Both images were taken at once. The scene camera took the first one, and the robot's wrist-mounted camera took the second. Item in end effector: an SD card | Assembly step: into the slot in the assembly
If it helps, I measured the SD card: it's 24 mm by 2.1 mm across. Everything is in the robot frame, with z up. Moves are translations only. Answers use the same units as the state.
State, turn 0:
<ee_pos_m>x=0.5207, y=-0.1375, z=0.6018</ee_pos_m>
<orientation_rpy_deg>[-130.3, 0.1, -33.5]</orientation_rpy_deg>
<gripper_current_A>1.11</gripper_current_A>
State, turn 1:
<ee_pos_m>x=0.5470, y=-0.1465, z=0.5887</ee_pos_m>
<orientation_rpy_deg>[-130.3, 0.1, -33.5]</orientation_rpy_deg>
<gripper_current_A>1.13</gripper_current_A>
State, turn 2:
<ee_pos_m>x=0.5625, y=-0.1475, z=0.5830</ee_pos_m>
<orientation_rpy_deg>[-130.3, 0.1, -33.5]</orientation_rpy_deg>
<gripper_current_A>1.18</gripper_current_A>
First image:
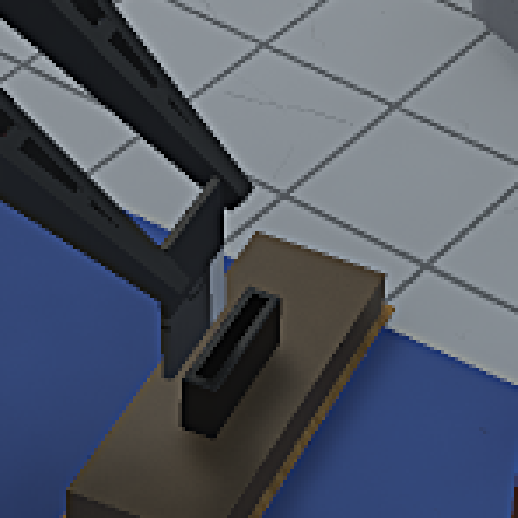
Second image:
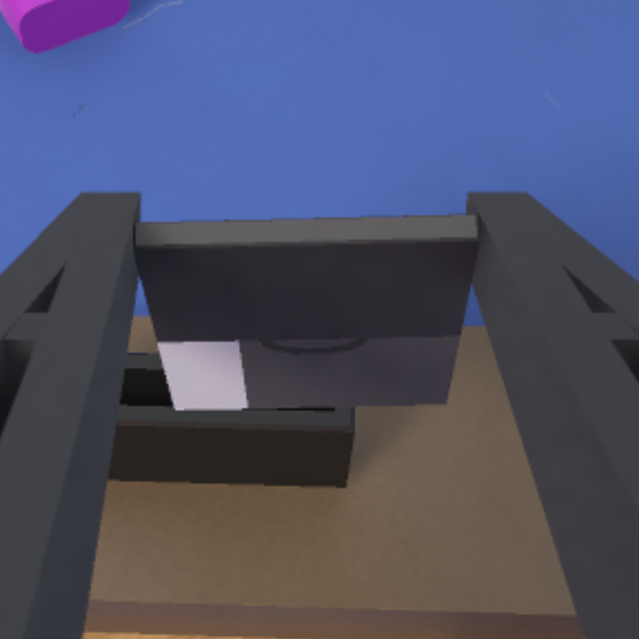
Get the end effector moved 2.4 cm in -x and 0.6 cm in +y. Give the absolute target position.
x=0.5385, y=-0.1415, z=0.5830
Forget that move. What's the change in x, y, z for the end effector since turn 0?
x=0.0418, y=-0.0100, z=-0.0188
